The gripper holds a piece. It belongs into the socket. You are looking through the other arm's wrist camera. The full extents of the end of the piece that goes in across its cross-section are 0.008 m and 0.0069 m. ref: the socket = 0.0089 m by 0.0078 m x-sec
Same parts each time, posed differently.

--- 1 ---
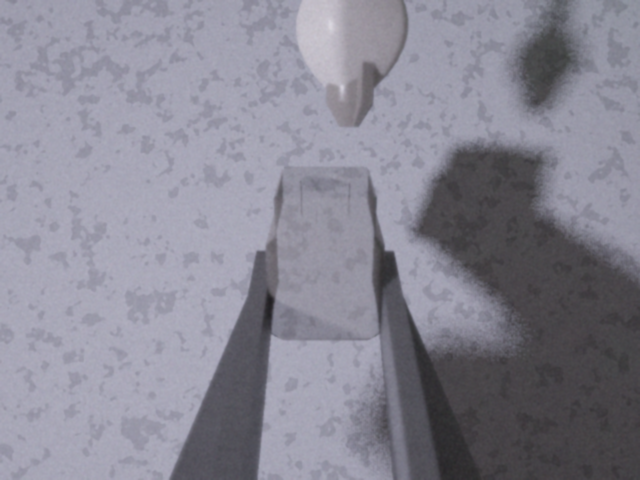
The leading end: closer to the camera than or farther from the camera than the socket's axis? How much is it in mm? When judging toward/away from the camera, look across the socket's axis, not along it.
2 mm closer
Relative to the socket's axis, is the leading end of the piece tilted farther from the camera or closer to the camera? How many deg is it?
13° closer
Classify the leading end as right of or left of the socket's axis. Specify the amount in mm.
3 mm right

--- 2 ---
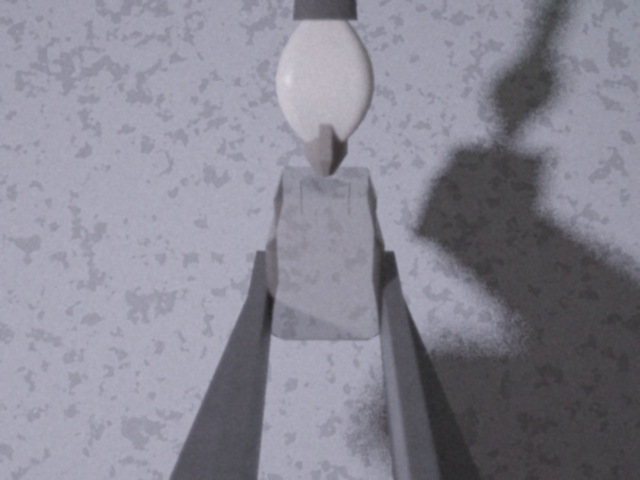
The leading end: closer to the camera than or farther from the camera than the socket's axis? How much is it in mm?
0 mm
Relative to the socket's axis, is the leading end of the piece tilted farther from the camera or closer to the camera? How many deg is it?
0°
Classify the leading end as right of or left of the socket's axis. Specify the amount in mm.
0 mm

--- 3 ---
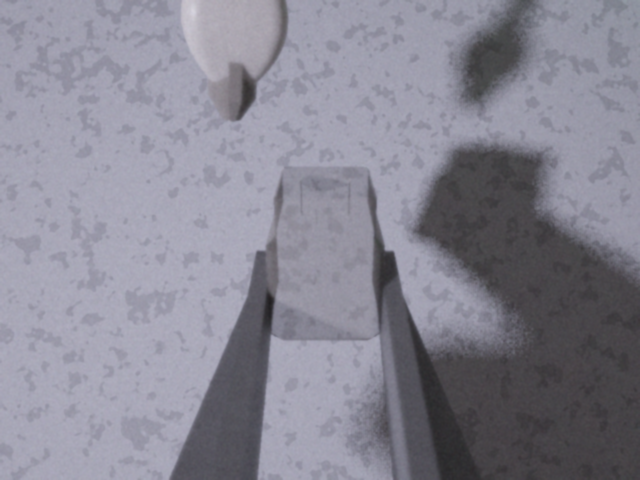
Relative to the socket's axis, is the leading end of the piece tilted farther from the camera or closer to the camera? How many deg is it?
3° farther
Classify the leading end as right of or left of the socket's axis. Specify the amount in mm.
14 mm left

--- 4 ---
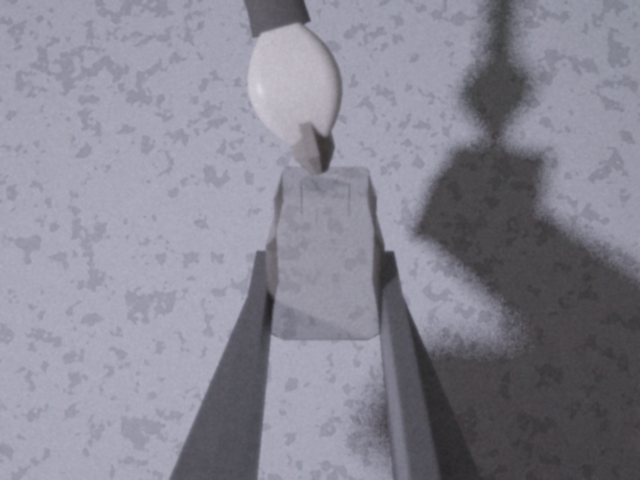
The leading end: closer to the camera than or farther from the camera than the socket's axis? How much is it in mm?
2 mm farther
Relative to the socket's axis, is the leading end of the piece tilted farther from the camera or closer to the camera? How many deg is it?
5° closer
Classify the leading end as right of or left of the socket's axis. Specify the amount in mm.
1 mm left

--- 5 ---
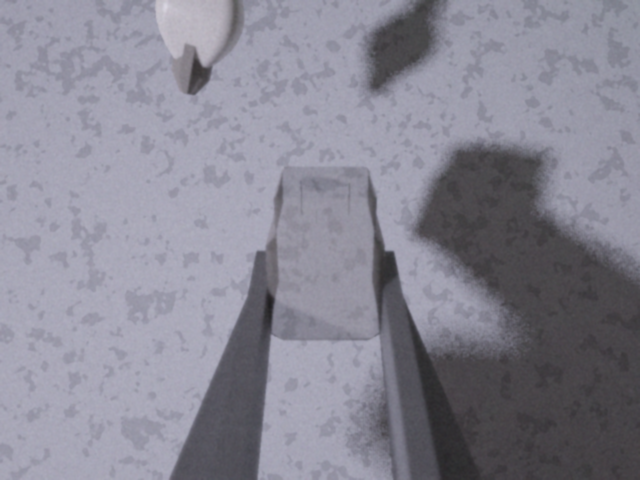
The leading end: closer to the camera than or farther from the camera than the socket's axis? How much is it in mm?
22 mm farther
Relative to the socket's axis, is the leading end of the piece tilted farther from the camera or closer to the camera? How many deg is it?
1° closer
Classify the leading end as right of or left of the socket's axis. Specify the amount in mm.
22 mm left

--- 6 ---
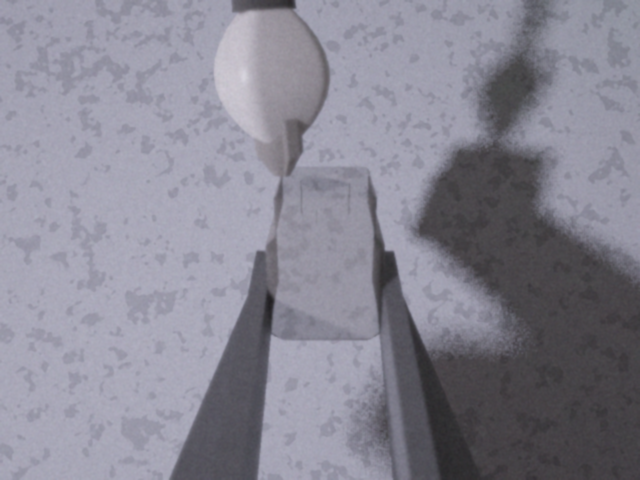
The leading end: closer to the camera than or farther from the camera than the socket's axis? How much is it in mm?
4 mm closer
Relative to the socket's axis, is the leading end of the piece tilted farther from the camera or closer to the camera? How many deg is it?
0°
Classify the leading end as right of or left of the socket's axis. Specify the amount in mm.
7 mm left

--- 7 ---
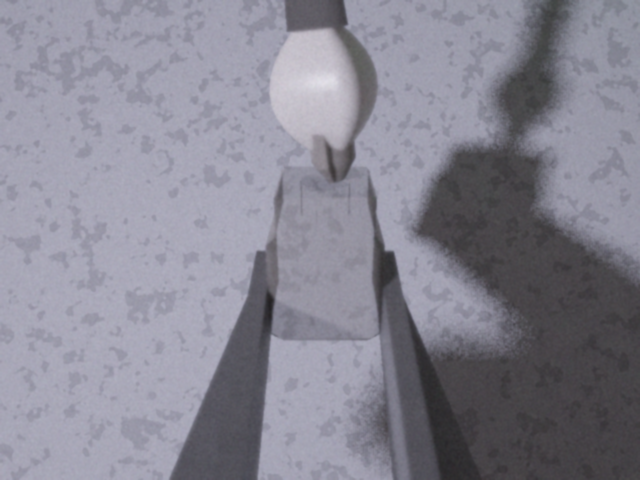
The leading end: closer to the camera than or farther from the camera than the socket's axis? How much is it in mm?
0 mm
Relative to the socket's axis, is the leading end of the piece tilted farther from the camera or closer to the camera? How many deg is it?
4° farther
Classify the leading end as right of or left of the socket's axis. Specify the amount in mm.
2 mm right

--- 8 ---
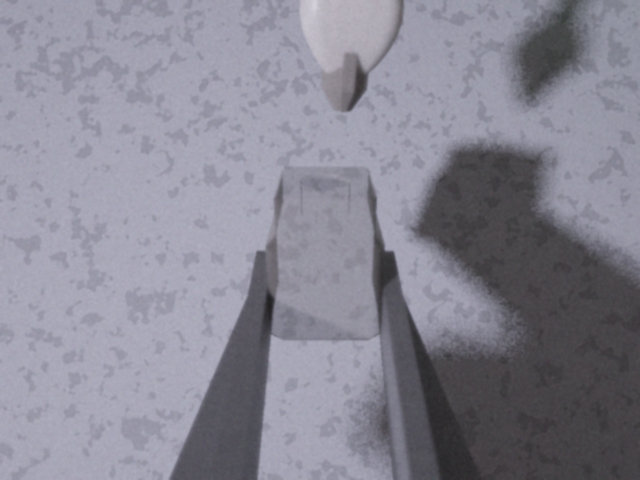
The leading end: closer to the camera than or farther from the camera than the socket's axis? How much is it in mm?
1 mm farther
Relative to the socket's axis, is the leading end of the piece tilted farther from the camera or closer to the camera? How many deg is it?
1° farther
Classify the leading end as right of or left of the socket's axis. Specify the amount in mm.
2 mm right
